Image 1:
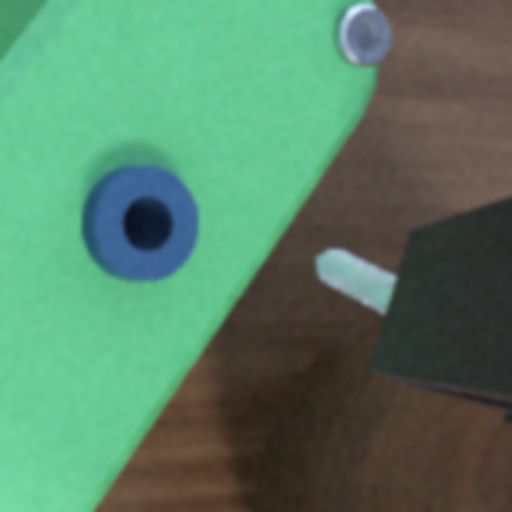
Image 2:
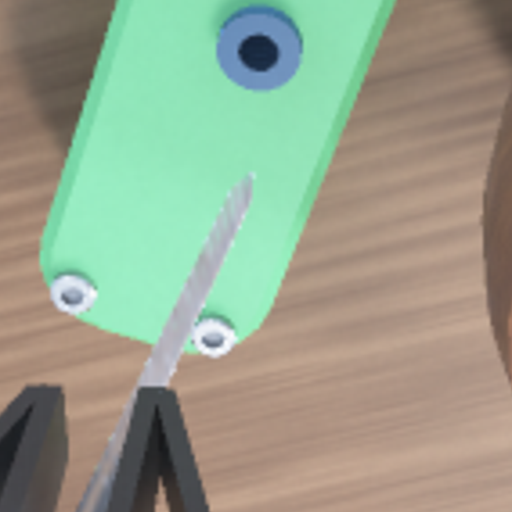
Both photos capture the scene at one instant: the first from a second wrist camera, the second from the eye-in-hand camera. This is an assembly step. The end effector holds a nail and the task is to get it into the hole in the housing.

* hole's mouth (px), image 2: [258, 53]
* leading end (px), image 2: [251, 172]
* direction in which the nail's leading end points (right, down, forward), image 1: [-0.38, -0.16, 0.91]
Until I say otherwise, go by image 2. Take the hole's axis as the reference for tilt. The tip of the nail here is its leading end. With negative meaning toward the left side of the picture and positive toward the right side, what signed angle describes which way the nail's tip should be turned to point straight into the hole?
-10.4°
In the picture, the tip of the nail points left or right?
right
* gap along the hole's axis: 24.3 mm
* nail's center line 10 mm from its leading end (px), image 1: [363, 281]
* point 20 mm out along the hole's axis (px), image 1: [280, 228]
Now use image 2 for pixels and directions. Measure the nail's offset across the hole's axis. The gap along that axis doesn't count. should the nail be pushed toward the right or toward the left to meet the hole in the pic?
toward the left
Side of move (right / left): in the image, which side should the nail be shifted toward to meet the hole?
Left
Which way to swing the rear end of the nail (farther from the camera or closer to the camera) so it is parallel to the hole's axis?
closer
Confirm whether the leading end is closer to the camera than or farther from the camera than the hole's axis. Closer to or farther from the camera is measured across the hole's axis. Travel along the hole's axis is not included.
farther
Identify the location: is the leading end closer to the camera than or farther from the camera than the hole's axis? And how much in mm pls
farther, 1.6 mm
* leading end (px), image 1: [318, 258]
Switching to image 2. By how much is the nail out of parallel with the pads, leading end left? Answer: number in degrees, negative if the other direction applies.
-12.6
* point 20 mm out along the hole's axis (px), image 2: [243, 136]
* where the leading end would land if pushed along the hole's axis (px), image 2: [269, 68]
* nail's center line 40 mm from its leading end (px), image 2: [108, 476]
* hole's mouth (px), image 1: [148, 223]
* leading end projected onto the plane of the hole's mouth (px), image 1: [153, 249]
